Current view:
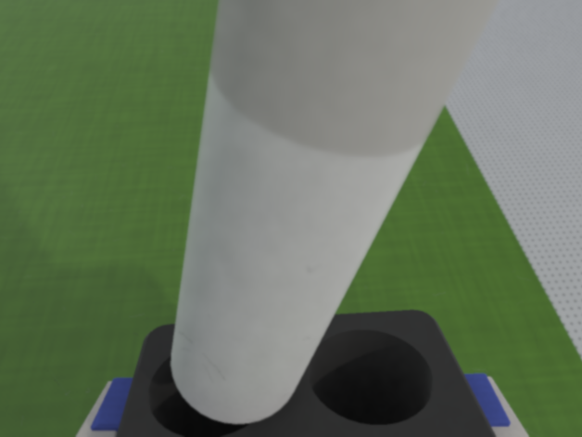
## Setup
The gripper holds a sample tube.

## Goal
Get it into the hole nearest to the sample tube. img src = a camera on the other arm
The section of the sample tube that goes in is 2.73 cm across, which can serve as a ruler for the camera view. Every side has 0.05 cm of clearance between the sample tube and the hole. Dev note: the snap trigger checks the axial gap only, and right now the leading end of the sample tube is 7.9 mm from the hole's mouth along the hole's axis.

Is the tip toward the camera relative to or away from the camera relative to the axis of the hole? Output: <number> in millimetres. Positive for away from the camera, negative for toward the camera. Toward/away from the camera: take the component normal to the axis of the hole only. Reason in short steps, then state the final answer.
Tip at (236, 361), hole at (213, 382)
Gap along the axis ≈ 7.9 mm
Pushed straight in, it lands at (238, 387)
Its miss has a component of 8.9 px toward the camera
Scale that way ≈ 3.47 px/mm
Offset = 8.9 / 3.47 = 2.6 mm
Answer: -2.6

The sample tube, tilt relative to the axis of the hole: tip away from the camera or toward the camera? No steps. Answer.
Away

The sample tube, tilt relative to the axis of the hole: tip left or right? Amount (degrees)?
Left, 11 deg

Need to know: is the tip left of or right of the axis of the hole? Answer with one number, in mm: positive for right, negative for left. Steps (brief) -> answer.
Tip at (236, 361), hole at (213, 382)
Gap along the axis ≈ 7.9 mm
Pushed straight in, it lands at (238, 387)
Its miss has a component of 24.9 px right
Scale that way ≈ 4.57 px/mm
Offset = 24.9 / 4.57 = 5.4 mm
Answer: 5.4

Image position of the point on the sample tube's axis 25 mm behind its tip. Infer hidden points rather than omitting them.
(259, 290)

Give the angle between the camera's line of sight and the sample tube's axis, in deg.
30 deg

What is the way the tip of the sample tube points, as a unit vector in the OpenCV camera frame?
[-0.24, 0.71, 0.66]

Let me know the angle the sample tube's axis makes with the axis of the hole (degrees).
21 deg
